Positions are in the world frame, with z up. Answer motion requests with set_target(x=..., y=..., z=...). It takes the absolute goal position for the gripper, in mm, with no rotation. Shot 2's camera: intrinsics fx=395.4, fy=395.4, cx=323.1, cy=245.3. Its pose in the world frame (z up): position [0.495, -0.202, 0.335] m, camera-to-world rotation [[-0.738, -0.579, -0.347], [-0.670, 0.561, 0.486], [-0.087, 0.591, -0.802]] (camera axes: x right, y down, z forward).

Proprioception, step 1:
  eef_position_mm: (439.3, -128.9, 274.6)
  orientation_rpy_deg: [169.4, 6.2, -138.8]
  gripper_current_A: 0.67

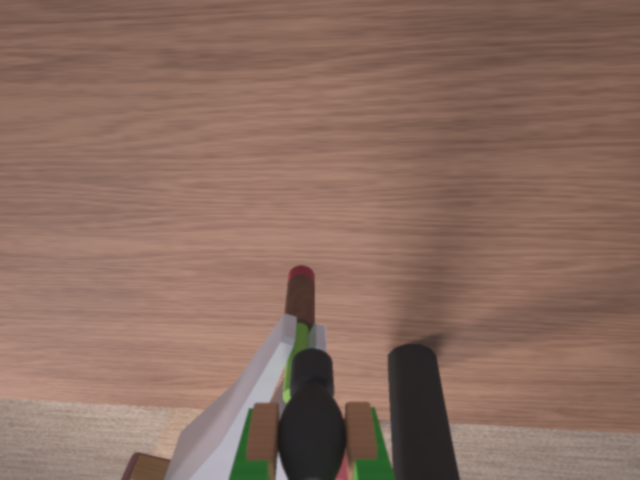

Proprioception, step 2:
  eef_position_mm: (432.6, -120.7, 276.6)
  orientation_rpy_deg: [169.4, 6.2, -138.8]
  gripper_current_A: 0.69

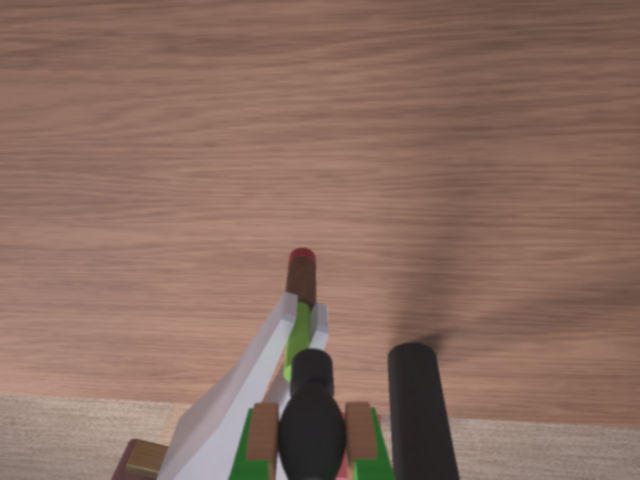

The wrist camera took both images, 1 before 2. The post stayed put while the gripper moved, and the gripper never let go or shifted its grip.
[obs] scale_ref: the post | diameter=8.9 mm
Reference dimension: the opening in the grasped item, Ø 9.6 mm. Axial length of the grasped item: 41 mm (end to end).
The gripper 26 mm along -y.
set_target(x=432.6, y=-146.7, z=276.6)
